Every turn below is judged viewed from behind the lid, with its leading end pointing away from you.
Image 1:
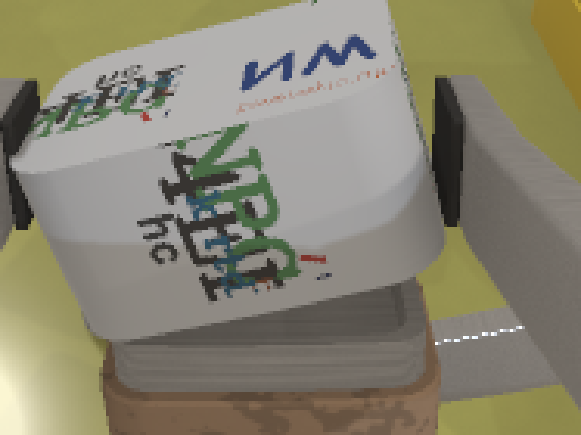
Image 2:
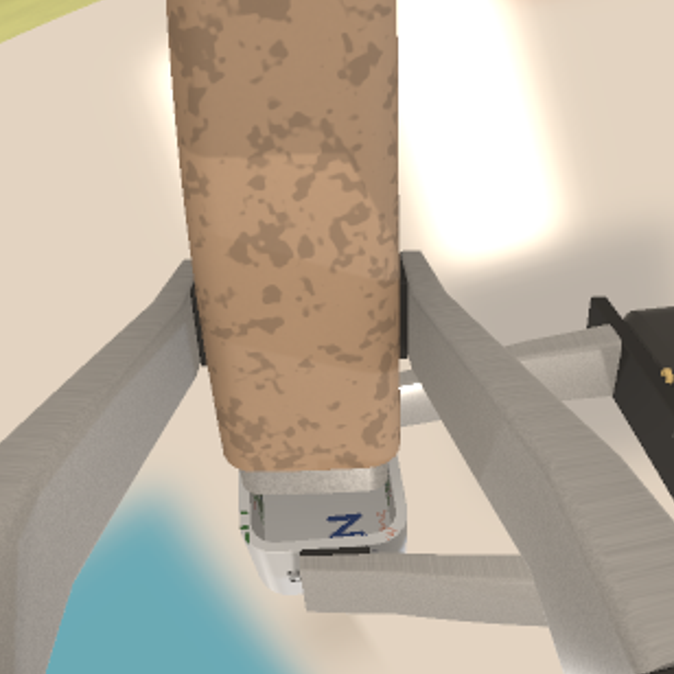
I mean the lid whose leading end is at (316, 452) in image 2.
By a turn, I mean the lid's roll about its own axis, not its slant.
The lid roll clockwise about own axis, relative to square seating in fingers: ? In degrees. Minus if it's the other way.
3

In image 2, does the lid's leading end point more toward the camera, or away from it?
Toward
